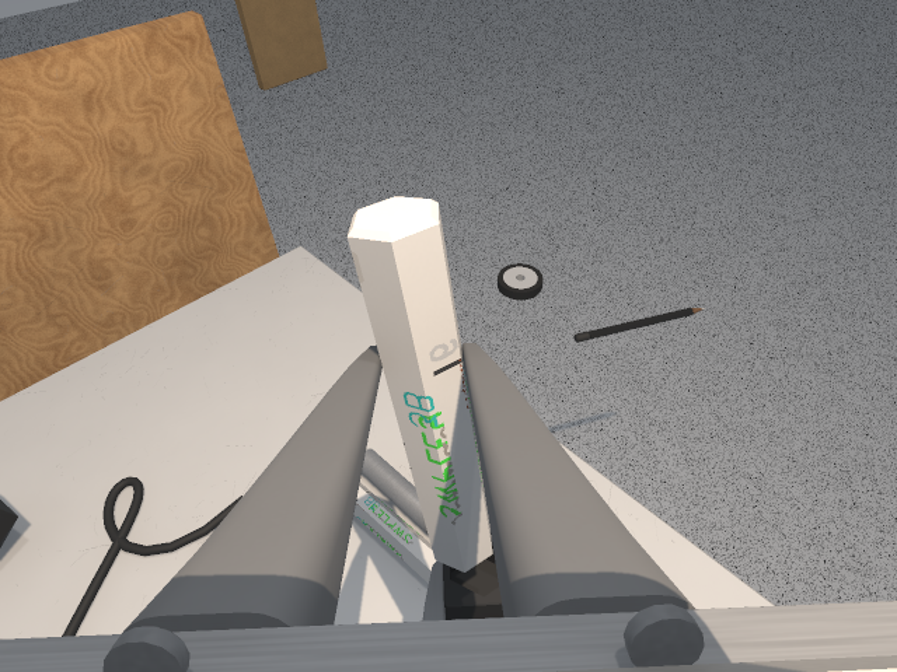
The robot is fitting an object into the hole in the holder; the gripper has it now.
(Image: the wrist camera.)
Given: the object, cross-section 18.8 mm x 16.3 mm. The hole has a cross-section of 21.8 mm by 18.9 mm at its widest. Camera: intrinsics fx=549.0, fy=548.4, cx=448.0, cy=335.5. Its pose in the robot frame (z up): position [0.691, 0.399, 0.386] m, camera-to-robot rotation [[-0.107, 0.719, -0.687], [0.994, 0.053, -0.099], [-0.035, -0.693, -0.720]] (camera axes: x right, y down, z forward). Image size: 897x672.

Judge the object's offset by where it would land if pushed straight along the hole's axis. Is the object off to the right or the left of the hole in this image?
The left
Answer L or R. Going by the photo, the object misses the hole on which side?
L
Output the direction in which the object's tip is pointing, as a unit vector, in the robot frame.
[0.16, 0.12, -0.98]
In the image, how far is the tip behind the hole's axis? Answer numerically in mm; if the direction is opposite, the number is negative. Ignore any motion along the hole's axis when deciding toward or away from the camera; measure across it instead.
-0.2
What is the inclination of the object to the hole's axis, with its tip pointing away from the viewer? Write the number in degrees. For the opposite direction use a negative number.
-9
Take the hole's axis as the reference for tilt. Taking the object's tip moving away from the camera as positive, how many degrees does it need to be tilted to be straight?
9°
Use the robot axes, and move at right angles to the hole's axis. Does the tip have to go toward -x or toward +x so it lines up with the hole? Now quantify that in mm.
-x, 0.6 mm
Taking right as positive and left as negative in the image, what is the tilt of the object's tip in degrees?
6°
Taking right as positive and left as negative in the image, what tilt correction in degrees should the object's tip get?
-6°
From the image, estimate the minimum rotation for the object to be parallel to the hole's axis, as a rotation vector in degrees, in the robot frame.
[-7, 8, 0]
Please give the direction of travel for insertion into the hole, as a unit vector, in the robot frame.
[0.02, 0.00, -1.00]
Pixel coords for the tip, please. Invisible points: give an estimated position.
(463, 544)
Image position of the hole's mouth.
(480, 559)
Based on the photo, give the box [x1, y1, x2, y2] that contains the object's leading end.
[439, 521, 488, 569]
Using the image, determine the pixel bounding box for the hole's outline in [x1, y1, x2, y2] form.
[448, 526, 513, 594]
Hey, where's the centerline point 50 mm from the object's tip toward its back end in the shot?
(437, 420)
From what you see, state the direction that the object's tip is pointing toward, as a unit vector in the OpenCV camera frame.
[0.14, 0.80, 0.58]
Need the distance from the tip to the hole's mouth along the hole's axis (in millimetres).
10.5 mm
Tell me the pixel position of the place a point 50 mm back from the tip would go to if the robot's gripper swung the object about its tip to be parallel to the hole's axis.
(460, 446)
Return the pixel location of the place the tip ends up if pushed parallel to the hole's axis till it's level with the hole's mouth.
(464, 559)
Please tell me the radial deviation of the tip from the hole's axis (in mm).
5.0 mm
